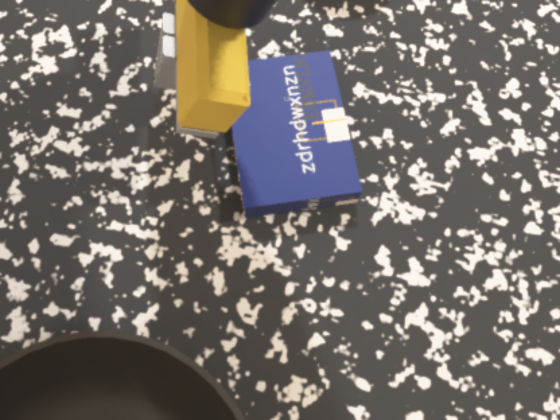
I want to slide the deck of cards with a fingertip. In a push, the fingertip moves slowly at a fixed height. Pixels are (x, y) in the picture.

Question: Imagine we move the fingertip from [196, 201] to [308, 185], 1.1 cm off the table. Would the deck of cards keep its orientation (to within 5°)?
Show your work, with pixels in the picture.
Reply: In the picture, it goes mostly right.
The center of mass is at [288, 131].
The push's line passes below the center of mass.
Pushing right, below the center of mass, turns it counterclockwise.
Answer: No.
